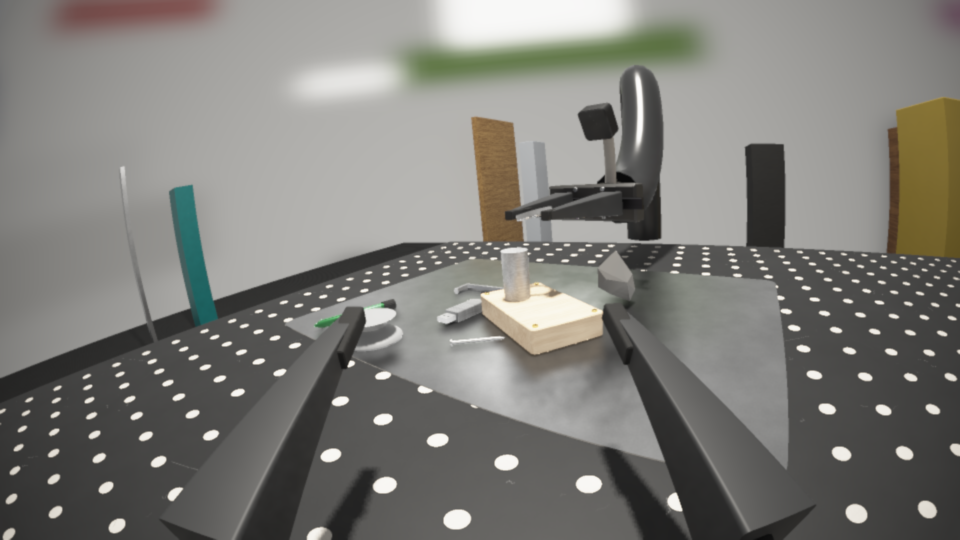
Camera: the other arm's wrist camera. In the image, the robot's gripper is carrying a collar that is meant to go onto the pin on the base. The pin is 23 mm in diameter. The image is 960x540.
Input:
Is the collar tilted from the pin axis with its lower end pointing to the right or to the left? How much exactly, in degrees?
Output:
11.0° right
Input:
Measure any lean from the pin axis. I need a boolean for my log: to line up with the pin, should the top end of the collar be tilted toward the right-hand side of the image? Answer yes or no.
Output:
yes
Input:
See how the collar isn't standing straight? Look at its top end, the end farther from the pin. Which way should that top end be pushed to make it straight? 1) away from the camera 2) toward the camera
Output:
2
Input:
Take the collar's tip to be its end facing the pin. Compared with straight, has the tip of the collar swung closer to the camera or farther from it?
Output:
closer
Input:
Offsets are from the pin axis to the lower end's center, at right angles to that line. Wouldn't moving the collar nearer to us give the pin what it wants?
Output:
Yes
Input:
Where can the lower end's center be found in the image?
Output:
(534, 216)
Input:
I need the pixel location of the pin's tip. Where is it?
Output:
(514, 250)
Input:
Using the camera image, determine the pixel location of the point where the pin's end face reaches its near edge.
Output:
(513, 252)
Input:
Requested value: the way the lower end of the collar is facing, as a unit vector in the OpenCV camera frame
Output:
[0.27, 0.96, 0.05]
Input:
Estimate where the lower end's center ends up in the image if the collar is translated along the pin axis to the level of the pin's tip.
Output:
(537, 244)
